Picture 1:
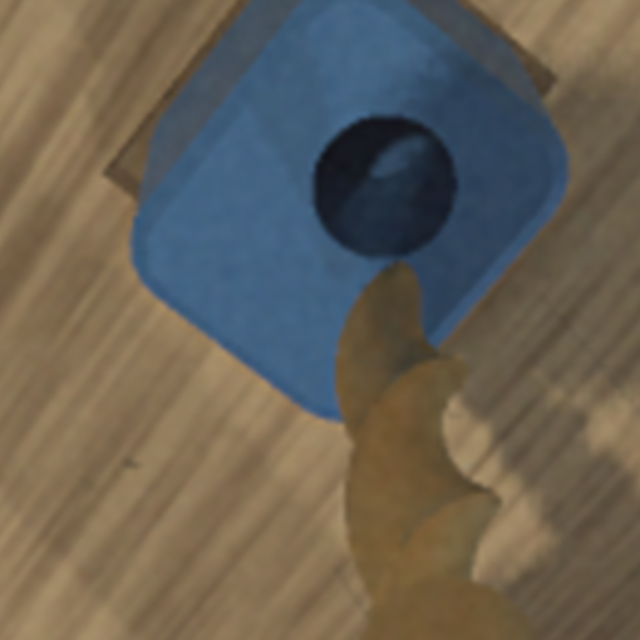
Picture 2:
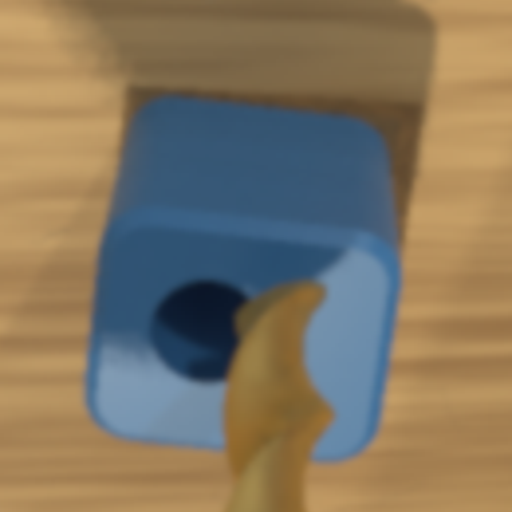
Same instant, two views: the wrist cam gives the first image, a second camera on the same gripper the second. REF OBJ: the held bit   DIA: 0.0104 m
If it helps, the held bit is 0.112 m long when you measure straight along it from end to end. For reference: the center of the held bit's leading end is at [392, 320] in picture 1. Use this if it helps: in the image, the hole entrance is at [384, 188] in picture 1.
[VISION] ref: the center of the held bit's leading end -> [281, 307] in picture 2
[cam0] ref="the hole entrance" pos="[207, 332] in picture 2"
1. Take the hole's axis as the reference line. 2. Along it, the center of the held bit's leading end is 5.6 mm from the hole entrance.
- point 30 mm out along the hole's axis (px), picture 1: [404, 294]
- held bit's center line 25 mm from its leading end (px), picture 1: [409, 427]
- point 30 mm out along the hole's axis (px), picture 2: [191, 480]
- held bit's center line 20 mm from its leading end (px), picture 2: [279, 402]
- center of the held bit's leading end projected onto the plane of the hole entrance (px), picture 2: [282, 283]
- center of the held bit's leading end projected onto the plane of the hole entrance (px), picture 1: [389, 300]

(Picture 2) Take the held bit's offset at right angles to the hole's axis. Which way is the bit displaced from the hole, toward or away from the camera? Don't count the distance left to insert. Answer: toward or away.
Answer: toward

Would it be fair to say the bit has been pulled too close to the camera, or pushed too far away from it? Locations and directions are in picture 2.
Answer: pulled

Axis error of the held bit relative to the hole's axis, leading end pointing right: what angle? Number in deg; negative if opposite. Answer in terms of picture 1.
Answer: 0
